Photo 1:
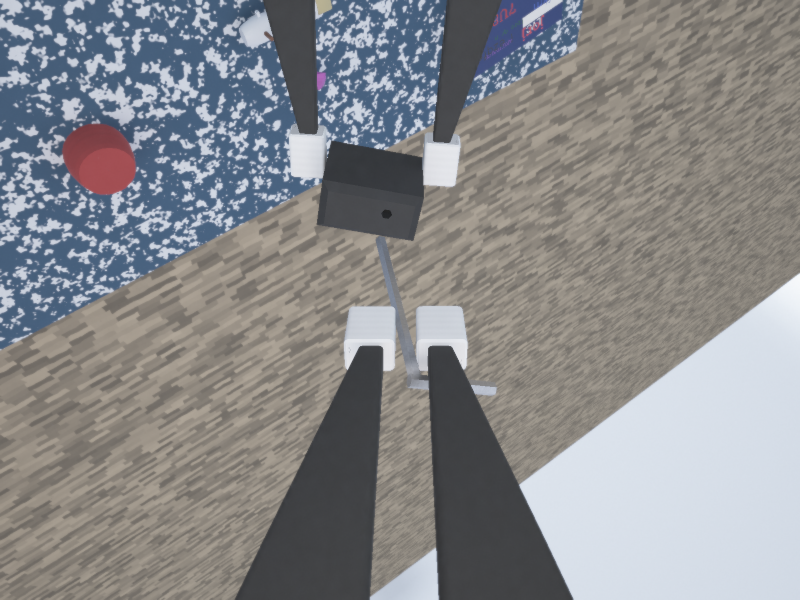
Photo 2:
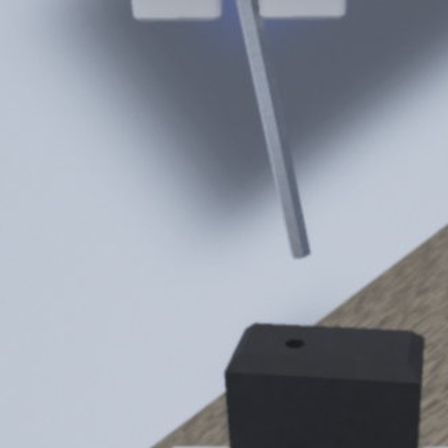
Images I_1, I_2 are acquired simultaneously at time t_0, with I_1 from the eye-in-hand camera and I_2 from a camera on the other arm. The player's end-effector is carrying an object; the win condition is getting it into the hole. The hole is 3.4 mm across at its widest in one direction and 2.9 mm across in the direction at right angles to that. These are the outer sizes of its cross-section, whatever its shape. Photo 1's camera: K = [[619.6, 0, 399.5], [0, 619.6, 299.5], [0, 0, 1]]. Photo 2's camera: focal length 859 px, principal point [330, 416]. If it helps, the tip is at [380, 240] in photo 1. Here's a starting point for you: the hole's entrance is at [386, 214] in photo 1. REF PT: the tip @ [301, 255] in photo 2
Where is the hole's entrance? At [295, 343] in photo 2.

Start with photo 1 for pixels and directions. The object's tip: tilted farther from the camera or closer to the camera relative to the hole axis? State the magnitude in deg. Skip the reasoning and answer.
Closer, 1.4°
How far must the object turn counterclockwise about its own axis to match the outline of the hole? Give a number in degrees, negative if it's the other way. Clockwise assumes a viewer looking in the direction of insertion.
6.8
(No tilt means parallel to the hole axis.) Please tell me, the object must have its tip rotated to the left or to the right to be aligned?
To the right.
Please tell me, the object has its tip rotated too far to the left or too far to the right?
Too far to the left.
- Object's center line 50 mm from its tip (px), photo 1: [413, 371]
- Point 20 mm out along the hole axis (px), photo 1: [384, 252]
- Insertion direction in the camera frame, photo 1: [0.01, -0.62, 0.78]
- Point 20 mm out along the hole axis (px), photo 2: [291, 219]
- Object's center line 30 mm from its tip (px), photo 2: [256, 38]
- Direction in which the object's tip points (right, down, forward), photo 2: [0.18, 0.85, 0.49]
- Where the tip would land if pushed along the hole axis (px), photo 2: [303, 344]
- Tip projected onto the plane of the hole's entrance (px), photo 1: [382, 213]
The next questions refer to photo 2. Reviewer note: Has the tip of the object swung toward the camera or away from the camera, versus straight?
The tip has swung 1.9° toward the camera.
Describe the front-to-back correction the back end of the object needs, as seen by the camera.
Leaning toward the camera
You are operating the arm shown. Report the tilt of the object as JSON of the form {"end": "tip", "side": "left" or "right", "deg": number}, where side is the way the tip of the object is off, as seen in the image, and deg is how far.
{"end": "tip", "side": "right", "deg": 10.0}
